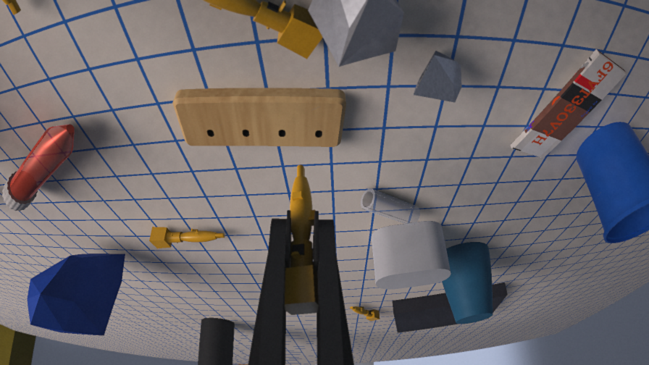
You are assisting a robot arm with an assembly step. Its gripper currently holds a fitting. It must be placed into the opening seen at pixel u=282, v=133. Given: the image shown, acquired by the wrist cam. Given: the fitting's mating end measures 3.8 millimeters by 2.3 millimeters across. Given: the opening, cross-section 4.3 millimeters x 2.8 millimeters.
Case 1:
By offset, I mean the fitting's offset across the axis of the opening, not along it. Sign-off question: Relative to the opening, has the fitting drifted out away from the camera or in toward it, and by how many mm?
In toward the camera, 6.2 mm

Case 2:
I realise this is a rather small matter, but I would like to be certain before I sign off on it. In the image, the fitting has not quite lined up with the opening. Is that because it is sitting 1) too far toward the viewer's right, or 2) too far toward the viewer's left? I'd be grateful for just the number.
1

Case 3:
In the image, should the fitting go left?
Yes

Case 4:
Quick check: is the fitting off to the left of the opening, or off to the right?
It's off to the right.
